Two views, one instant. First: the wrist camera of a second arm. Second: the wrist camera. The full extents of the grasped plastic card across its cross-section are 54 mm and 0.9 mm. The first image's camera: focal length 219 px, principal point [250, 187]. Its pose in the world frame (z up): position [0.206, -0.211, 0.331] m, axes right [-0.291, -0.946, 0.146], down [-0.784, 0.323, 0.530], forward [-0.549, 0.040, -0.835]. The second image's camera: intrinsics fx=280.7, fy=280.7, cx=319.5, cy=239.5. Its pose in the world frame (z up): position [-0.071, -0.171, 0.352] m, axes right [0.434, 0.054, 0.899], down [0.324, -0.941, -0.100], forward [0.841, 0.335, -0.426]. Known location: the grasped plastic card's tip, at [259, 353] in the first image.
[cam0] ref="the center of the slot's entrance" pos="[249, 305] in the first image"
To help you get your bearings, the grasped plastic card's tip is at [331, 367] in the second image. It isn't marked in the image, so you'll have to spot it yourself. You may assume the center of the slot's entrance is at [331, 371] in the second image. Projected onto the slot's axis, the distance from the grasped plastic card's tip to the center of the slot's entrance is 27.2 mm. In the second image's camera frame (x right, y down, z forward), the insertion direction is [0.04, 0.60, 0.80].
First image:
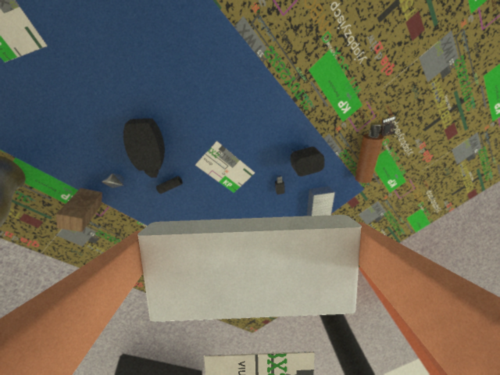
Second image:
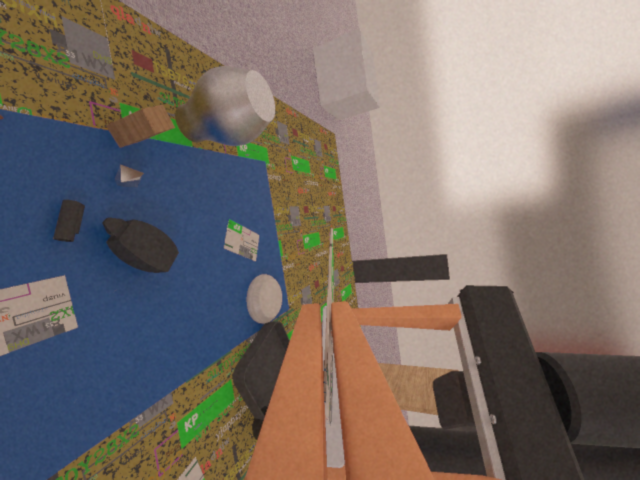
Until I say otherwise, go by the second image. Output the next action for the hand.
Shift the grasped plastic card 3.8 mm toward the top of the picture. Then slide it straight in.
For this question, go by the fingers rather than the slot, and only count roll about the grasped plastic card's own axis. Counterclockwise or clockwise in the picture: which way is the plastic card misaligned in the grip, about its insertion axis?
clockwise
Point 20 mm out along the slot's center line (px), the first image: [251, 341]
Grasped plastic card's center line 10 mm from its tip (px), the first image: [259, 370]
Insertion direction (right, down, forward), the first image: [-0.03, -0.98, -0.19]
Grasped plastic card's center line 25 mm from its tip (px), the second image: [331, 355]
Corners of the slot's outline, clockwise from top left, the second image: [331, 329], [333, 329], [331, 421], [328, 420]
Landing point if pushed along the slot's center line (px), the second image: [331, 378]
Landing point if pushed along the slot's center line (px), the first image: [257, 305]
